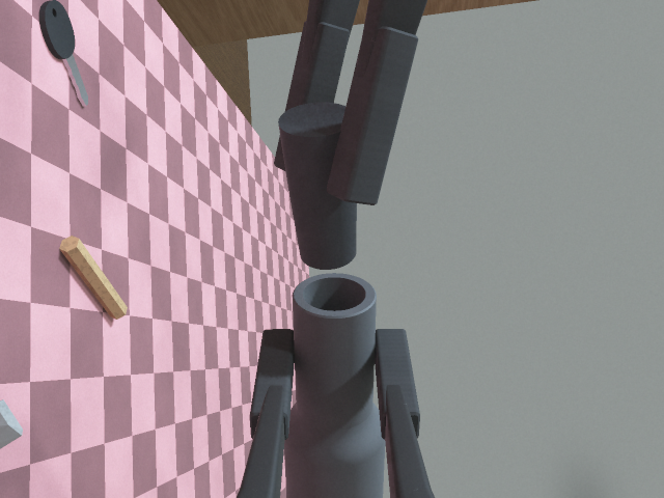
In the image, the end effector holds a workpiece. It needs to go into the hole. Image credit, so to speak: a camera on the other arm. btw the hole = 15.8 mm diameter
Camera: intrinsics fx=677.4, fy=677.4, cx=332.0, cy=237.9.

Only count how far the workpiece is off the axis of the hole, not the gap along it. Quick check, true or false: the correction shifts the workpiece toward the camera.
False

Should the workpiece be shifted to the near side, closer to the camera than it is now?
No

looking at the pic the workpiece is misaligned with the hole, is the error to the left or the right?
to the left

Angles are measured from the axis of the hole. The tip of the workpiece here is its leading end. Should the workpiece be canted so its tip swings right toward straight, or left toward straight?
Left

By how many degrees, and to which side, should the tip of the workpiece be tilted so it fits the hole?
4° to the left

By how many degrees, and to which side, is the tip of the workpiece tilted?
4° to the right

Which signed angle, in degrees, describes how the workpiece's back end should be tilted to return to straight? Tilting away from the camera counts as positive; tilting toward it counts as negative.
+9°

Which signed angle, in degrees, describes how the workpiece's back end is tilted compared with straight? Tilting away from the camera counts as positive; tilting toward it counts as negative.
-9°
